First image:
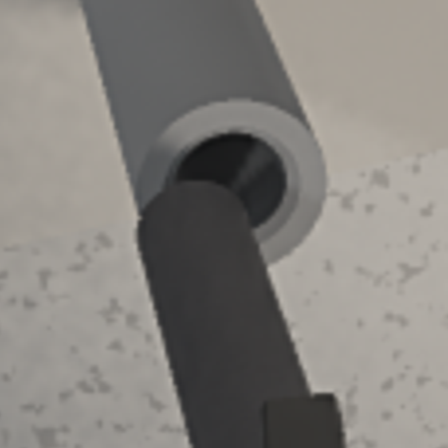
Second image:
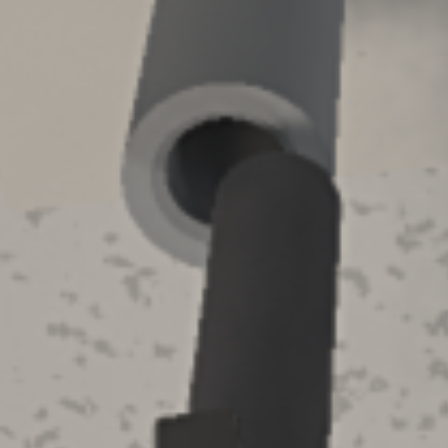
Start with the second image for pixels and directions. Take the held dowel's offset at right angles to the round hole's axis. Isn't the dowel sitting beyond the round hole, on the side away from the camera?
No
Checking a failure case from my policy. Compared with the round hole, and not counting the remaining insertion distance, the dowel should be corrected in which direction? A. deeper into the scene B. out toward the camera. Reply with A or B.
A
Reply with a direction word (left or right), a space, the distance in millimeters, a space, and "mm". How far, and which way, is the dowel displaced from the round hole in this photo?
right 4 mm
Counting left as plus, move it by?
4 mm
